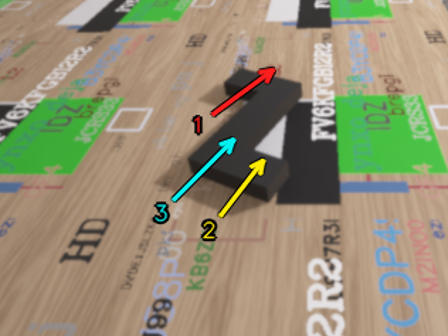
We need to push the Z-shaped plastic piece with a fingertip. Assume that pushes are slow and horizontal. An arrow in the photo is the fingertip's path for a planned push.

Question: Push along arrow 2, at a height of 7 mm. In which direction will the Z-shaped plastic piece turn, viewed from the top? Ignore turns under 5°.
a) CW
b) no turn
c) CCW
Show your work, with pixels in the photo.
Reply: The push goes from (220, 215) to (262, 160).
In the photo, it goes mostly up.
The center of mass is at (252, 123).
The push's line passes right of the center of mass.
Pushing up, right of the center of mass, turns it counterclockwise.
Answer: c
